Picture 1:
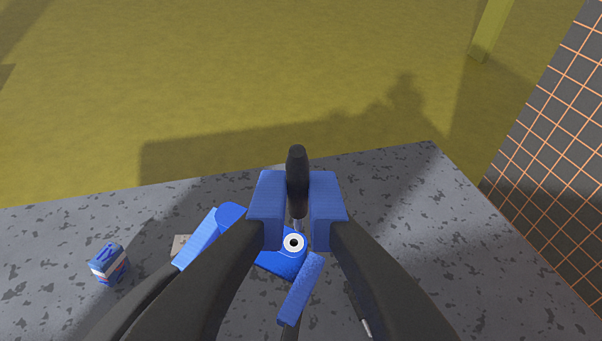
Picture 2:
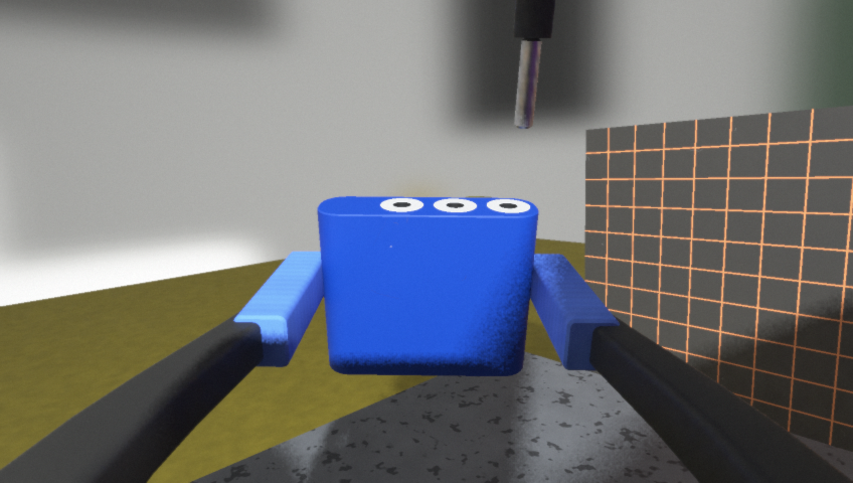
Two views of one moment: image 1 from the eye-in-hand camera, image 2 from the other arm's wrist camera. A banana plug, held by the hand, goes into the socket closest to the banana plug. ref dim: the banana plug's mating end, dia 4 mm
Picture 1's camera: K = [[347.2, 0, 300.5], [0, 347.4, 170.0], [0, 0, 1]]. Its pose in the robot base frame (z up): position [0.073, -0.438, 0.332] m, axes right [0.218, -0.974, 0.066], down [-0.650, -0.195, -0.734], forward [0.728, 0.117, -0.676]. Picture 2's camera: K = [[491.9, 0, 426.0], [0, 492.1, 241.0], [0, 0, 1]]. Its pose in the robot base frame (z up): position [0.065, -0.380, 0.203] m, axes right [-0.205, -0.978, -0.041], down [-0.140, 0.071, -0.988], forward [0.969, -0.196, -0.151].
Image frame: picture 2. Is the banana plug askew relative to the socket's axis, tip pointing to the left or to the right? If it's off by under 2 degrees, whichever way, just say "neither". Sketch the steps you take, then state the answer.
Tip at [523, 127]
20 mm back along its center line: [533, 26]
If it were straight, that would be at [531, 26]
The difference has a component of 1.5 px to the right
At about 5.09 px/mm, that's 1.5 / 5.09 = 0.3 mm
Its back end leans asin(0.3 / 20) = 1° that way, so its tip points to the left
Final answer: neither

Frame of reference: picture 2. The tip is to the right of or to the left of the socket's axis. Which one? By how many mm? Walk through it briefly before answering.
Tip at [523, 127], socket at [508, 205]
Gap along the axis ≈ 17.6 mm
Pushed straight in, it lands at [516, 205]
Its miss has a component of 8.4 px to the right
Scale that way ≈ 4.42 px/mm
Offset = 8.4 / 4.42 = 1.9 mm
Final answer: right, 1.9 mm

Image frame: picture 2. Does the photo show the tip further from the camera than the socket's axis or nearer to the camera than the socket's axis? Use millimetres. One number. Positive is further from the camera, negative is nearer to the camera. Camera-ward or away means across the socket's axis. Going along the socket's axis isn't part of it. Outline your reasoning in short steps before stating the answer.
Picture 2: tip at [523, 127], socket at [508, 205]
Picture 1: tip at [298, 227], socket at [293, 242]
Let g be the gap along the axis, d the offset away from picture 2's camera, and s the offset to the right in picture 2
s ≈ 1.9 mm
In picture 2 it looks 17.1 mm out along the axis: 0.95 g + 0.31 d = 17.1
In picture 1 it looks 6.3 mm out along the axis: 0.38 g + 0.74 d - 0.56 s = 6.3
Solving: g = 17.7 mm, d = 0.9 mm
Final answer: 0.9

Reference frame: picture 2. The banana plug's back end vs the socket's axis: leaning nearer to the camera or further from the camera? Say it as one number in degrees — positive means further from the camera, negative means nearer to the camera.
-2
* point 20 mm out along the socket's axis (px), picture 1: [293, 224]
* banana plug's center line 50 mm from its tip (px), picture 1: [297, 167]
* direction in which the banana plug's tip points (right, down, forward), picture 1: [0.00, 0.52, 0.85]
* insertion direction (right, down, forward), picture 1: [-0.01, 0.56, 0.83]
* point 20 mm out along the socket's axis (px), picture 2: [515, 116]
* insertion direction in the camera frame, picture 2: [-0.01, 0.93, 0.38]
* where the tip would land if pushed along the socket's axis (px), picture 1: [298, 243]

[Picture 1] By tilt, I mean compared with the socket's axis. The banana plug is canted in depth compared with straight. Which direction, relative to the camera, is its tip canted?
Away from the camera

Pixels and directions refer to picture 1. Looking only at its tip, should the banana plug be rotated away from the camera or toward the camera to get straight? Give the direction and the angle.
Toward the camera, 2°

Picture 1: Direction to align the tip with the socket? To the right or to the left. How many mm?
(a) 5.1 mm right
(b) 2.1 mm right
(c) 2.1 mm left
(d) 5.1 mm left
c
